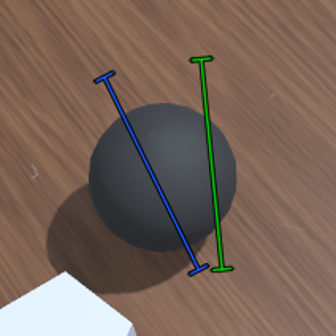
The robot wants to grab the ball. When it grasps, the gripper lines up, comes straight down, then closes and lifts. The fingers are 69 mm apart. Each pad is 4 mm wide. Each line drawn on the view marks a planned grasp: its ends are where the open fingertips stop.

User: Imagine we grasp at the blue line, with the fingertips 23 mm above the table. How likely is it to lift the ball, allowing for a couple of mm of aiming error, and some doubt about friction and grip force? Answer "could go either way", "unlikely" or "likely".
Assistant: likely
